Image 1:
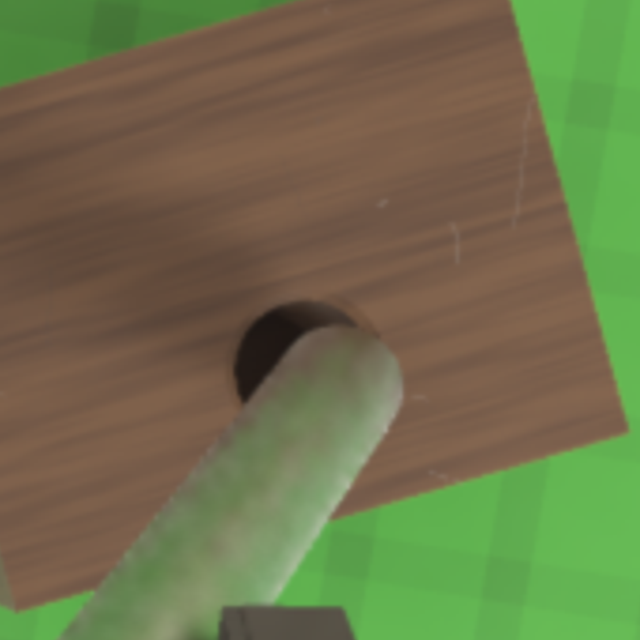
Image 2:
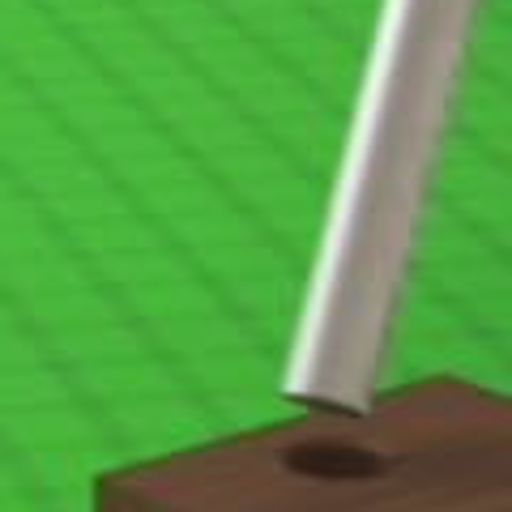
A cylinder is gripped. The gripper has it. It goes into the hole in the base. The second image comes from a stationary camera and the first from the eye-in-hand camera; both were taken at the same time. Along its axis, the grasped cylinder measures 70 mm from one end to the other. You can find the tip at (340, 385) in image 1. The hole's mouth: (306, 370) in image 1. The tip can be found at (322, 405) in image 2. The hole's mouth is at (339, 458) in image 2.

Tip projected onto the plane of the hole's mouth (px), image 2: (320, 455)
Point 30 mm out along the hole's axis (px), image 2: (353, 164)

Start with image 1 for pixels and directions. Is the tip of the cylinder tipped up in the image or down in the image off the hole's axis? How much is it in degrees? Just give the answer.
19.8° up

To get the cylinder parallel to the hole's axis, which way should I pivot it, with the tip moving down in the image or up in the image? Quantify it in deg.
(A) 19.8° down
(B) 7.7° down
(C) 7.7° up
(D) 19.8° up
A

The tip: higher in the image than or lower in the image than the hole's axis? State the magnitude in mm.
1.3 mm lower

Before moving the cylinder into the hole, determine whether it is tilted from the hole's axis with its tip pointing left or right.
Right
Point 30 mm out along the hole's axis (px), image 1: (409, 348)
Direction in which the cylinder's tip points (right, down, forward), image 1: [0.41, -0.38, 0.83]
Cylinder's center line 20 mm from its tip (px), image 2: (374, 209)
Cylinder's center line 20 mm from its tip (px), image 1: (271, 480)
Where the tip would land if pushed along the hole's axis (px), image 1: (324, 387)

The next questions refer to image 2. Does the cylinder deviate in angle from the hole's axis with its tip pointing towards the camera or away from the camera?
Towards

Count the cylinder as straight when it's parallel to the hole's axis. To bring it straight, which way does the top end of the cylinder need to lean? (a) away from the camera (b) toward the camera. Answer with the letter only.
b
